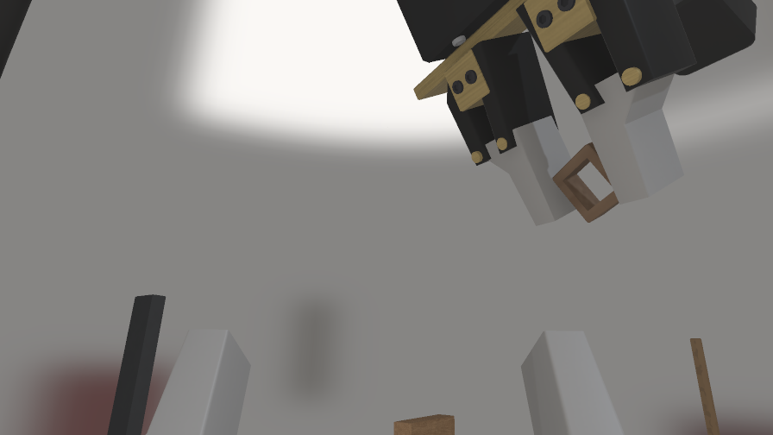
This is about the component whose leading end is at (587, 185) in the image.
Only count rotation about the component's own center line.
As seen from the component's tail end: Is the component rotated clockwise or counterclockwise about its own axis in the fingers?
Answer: Clockwise
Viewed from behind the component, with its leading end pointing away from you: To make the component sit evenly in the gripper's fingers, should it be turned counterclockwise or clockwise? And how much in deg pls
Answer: 20 degrees counterclockwise
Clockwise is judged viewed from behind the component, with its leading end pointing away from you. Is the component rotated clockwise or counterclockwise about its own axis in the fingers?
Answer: Clockwise
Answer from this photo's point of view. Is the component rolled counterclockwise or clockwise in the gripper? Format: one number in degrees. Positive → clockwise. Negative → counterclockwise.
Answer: -20
